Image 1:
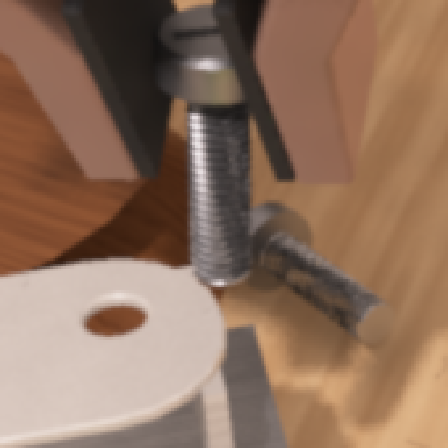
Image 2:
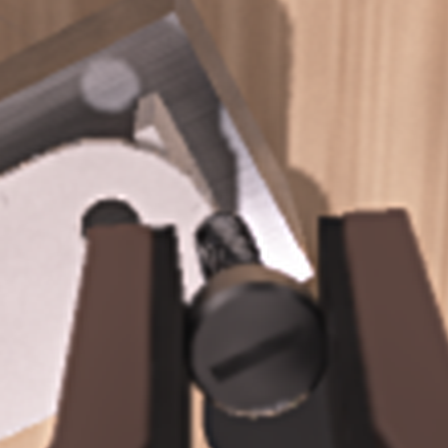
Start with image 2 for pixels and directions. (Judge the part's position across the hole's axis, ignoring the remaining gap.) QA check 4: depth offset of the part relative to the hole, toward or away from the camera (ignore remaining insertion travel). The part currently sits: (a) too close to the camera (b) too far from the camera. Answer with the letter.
a
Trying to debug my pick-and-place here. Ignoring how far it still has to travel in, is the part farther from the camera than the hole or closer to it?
Closer
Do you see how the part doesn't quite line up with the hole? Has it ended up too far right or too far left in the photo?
It's ended up too far right.
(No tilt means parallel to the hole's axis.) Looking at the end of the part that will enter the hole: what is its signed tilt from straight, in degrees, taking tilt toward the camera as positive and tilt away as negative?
-2.3°
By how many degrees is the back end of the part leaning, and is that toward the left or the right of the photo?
4.2°, toward the right.
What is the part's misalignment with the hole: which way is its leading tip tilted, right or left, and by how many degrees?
Left, 4.2 degrees
